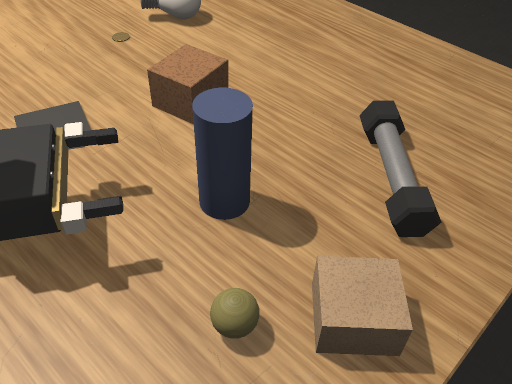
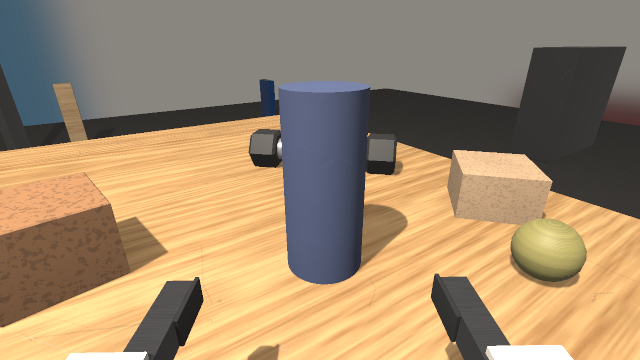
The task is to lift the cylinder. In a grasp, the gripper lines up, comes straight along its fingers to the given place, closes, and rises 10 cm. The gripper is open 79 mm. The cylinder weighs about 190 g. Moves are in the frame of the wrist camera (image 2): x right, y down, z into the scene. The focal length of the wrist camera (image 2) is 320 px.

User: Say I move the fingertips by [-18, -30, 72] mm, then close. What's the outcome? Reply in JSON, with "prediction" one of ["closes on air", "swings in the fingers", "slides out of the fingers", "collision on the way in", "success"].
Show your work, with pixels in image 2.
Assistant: Open fingertips: [217, 192] and [356, 190]
Their height above the table: 55 mm
Way in: a finger hits the cylinder at [358, 186].
Answer: {"prediction": "collision on the way in"}

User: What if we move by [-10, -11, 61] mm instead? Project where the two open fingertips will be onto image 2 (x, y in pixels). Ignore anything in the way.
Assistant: [225, 229] and [374, 227]

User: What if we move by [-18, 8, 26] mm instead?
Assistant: [183, 286] and [369, 283]

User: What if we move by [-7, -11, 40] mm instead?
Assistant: [219, 235] and [388, 233]

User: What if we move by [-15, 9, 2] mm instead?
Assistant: [161, 312] and [388, 309]

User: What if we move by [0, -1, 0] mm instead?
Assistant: [201, 286] and [432, 282]
